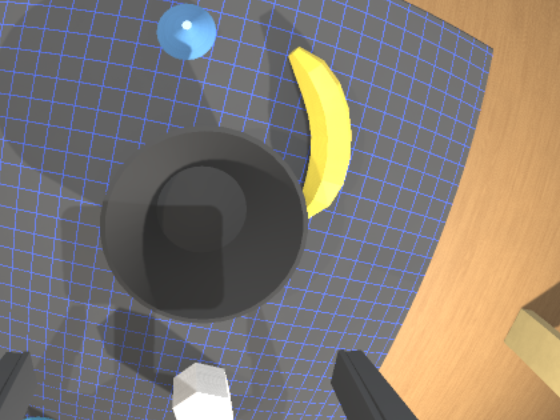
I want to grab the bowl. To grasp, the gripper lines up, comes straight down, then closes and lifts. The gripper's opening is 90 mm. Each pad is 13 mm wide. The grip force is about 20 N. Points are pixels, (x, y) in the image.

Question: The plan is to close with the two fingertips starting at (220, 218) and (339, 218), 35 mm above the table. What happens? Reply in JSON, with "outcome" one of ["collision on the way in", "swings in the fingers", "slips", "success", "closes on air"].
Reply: {"outcome": "swings in the fingers"}
